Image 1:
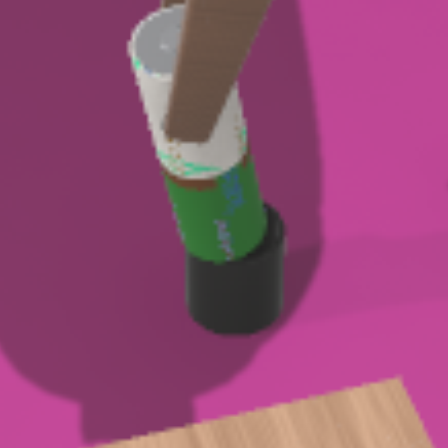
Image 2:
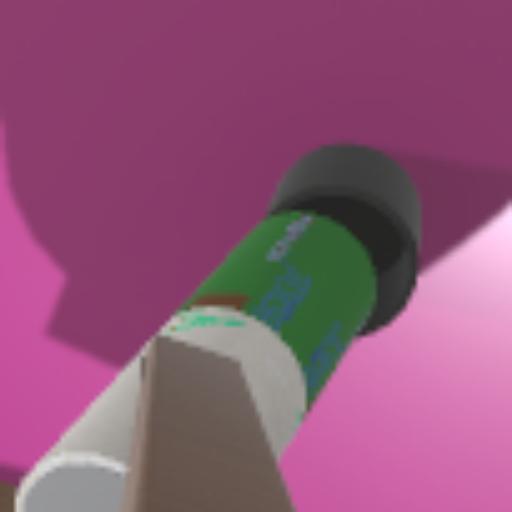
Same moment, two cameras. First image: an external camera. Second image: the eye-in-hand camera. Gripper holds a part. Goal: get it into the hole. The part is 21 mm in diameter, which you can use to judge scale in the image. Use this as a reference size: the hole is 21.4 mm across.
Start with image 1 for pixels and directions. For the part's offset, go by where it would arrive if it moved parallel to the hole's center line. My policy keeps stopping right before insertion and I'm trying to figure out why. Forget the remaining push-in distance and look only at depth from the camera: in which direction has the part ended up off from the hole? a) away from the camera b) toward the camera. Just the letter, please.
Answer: b

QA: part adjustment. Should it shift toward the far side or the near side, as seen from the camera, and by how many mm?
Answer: Far side, 2.8 mm

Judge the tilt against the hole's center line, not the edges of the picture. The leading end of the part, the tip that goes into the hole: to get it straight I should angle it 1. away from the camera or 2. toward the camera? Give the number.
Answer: 2

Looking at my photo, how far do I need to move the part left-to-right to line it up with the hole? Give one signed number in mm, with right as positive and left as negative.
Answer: +2.9 mm

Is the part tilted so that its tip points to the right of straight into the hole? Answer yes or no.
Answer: yes

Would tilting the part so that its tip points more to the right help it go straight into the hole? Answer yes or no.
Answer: no

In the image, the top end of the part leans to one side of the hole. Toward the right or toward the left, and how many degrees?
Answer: Toward the left, 8°
